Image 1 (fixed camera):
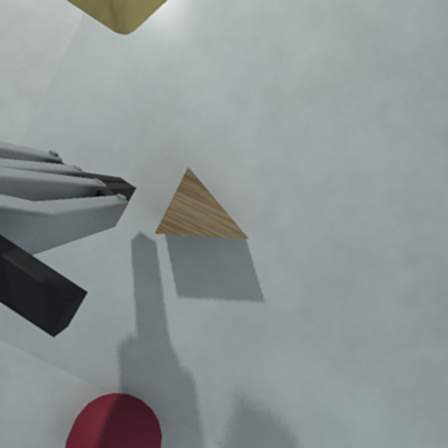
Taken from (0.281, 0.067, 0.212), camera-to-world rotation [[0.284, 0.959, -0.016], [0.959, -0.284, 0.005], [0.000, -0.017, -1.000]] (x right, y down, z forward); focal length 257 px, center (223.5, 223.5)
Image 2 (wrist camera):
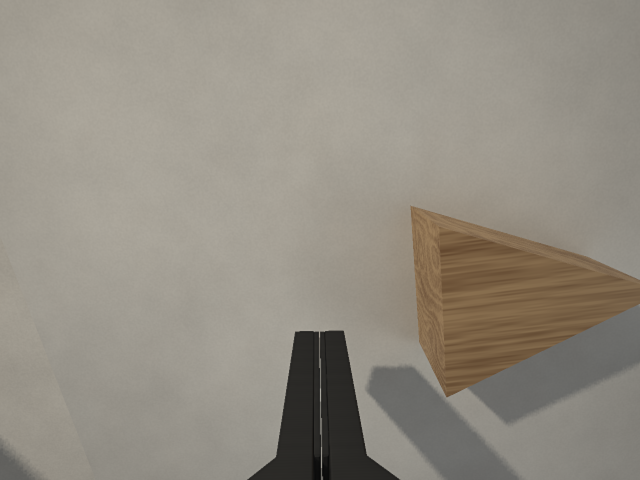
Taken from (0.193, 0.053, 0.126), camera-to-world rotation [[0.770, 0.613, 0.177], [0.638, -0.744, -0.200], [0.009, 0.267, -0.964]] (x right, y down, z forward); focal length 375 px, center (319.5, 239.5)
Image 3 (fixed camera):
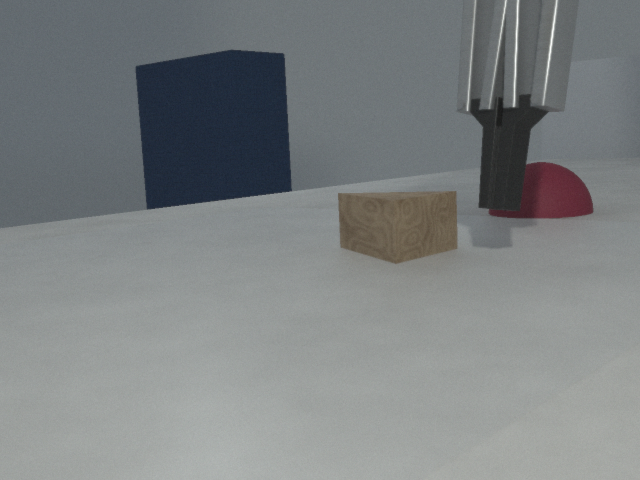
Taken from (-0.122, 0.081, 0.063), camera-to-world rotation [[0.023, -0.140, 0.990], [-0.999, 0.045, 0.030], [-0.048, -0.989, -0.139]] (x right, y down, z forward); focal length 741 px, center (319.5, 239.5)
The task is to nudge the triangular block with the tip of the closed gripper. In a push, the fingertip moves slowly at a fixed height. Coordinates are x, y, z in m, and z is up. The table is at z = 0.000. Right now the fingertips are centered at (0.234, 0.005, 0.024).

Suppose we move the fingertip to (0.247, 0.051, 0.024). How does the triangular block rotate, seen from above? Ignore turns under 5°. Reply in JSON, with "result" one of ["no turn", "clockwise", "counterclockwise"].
{"result": "clockwise"}
